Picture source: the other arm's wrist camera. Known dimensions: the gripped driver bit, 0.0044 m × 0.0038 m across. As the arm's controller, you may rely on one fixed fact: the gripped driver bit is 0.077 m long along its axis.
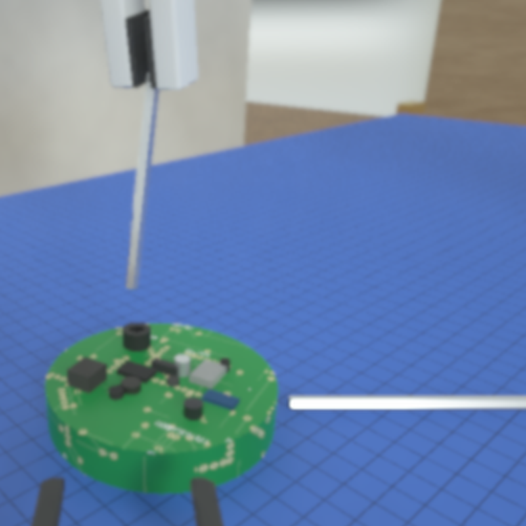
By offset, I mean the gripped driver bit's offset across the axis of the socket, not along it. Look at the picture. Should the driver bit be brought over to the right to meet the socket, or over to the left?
right
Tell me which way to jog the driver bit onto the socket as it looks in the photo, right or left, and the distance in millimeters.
Right, 1.6 millimeters
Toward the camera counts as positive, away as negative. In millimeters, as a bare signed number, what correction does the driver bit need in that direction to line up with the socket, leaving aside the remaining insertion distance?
-2.5
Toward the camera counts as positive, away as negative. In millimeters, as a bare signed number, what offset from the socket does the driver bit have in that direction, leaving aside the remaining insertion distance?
2.5
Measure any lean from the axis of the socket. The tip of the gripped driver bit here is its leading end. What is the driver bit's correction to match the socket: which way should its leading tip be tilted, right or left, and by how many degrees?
Right, 7 degrees
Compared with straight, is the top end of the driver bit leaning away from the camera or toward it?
Away
